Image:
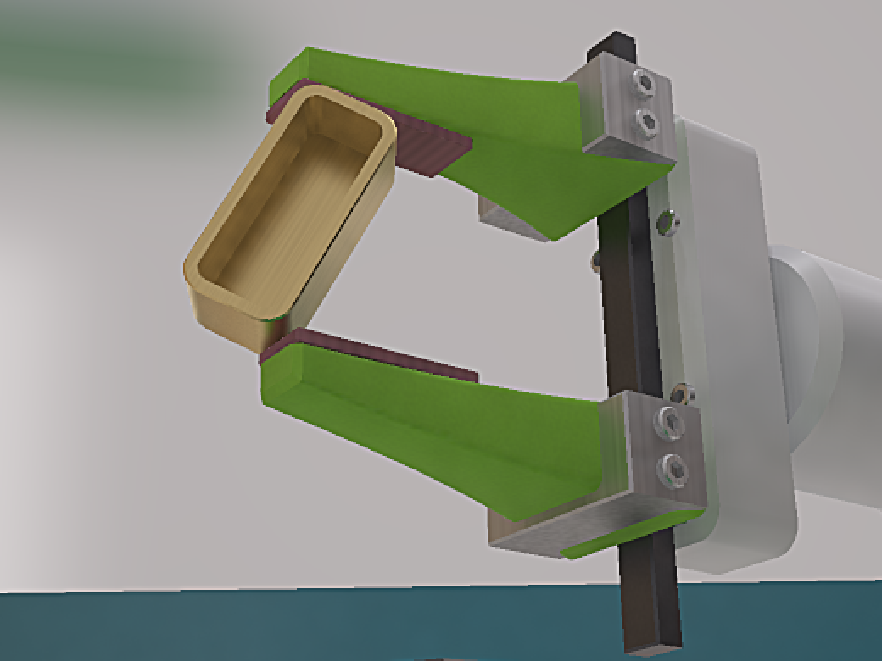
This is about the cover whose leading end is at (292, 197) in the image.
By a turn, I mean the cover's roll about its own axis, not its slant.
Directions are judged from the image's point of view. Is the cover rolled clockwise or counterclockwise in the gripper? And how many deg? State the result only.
clockwise, 28.0°
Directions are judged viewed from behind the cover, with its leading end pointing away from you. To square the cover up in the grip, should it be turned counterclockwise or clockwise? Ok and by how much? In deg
clockwise, 28.0°
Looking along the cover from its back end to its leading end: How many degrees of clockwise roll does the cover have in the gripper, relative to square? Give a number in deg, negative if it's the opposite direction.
-28.0
